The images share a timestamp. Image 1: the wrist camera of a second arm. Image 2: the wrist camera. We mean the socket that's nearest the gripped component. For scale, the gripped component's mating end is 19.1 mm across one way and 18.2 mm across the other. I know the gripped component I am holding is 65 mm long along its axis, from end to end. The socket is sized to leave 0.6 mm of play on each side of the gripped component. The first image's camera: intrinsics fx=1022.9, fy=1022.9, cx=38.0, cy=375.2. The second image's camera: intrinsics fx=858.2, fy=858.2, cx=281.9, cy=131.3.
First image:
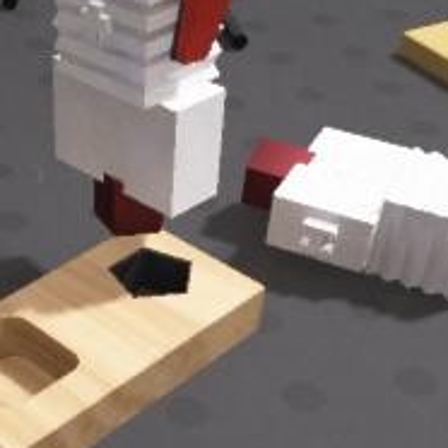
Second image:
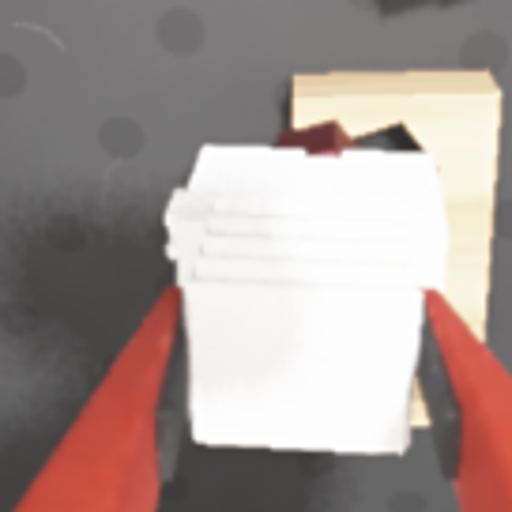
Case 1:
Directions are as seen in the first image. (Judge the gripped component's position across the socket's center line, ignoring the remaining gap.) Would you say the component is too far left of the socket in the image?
Yes
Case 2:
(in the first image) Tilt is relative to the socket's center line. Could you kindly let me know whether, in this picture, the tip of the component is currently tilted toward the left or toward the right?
The tip is tilted toward the right.
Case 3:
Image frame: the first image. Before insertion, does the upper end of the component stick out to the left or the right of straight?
left
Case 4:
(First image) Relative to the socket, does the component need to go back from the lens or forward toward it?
Forward toward the lens, 13.1 mm.
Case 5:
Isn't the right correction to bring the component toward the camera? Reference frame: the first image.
Yes
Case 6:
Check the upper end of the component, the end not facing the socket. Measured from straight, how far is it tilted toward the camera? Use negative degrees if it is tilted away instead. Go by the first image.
-2°
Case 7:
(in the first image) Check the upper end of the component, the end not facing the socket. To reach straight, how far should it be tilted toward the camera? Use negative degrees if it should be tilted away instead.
2°
